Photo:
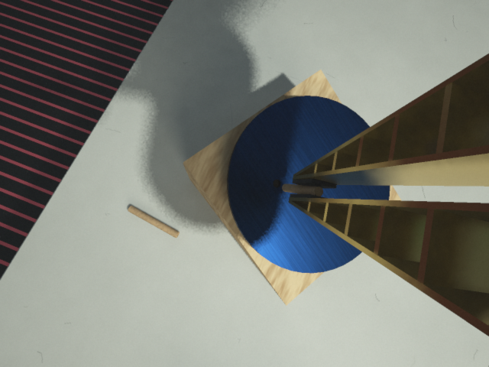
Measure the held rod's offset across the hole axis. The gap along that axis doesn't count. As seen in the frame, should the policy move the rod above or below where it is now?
Above

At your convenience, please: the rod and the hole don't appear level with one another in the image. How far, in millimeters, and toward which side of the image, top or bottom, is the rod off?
Toward the bottom, 3 mm

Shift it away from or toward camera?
Toward

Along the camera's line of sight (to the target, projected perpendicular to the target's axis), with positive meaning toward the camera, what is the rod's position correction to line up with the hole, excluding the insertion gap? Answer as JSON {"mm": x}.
{"mm": 3}

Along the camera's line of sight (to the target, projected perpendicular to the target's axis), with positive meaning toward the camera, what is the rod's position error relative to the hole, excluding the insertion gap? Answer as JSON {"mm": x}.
{"mm": -3}

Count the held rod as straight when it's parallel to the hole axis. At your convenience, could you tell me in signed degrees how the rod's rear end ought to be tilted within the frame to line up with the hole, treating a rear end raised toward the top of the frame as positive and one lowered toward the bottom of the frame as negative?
+3°
